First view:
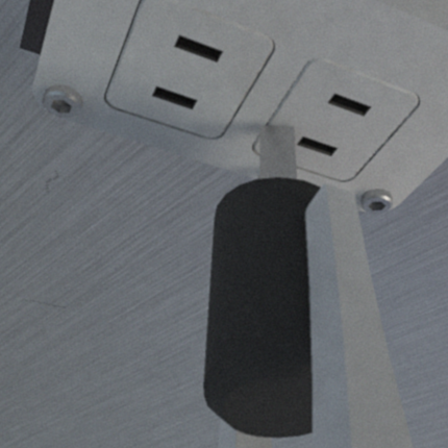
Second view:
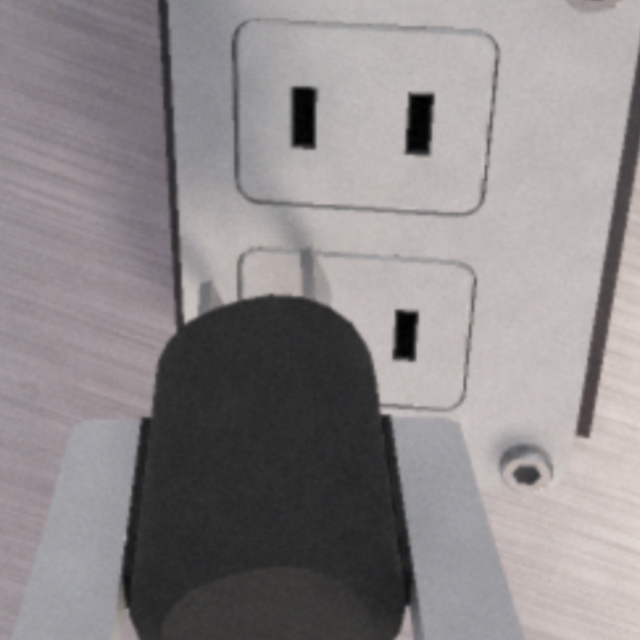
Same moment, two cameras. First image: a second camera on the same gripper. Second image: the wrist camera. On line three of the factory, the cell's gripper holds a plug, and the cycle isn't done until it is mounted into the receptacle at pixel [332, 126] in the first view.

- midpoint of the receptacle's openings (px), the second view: x=353, y=332
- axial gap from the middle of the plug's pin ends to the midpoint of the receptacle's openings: 1.2 mm
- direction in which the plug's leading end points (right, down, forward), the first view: [-0.06, -0.69, 0.72]
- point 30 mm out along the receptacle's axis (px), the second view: x=330, y=506

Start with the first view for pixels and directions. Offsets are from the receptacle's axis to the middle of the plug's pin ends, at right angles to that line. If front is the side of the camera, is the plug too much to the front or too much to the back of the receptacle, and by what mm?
Too much to the back, 6.5 mm.

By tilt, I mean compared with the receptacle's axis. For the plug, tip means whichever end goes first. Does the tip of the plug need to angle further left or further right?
Further right
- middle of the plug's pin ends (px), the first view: x=275, y=153
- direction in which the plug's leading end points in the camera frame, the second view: [-0.02, -0.52, 0.86]
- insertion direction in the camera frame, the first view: [0.00, -0.78, 0.63]

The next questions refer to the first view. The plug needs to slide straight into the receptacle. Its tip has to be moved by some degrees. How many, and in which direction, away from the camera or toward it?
7.4 degrees, toward the camera.
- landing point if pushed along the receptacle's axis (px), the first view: x=275, y=148
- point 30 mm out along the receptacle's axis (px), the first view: x=335, y=264
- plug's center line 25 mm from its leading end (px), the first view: x=277, y=253

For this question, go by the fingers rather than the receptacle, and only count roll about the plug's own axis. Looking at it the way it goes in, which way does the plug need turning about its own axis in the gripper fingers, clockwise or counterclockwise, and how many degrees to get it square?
21.6° clockwise

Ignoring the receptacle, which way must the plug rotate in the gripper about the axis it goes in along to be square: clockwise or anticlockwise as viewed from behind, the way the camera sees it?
clockwise
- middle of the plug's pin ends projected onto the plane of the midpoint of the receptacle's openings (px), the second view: x=266, y=278

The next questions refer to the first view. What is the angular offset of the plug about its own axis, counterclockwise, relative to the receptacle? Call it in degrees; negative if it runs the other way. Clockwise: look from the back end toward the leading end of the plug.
21.6
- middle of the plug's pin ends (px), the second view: x=265, y=283

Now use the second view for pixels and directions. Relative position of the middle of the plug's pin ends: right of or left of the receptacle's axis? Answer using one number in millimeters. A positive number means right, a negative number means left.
-11.4

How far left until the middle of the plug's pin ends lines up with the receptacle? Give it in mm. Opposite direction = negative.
-11.4

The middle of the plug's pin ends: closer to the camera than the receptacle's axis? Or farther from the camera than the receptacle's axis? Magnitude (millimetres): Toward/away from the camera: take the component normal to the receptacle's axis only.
5.5 mm closer
